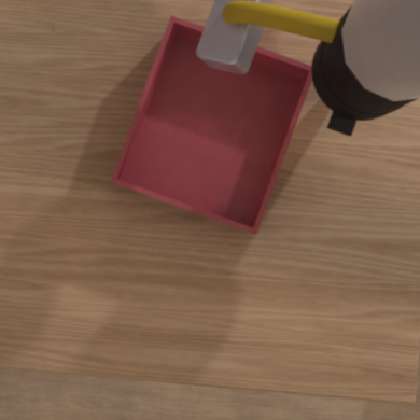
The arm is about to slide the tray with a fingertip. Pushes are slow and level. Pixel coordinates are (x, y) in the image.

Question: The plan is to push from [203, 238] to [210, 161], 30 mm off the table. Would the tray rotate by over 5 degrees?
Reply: No
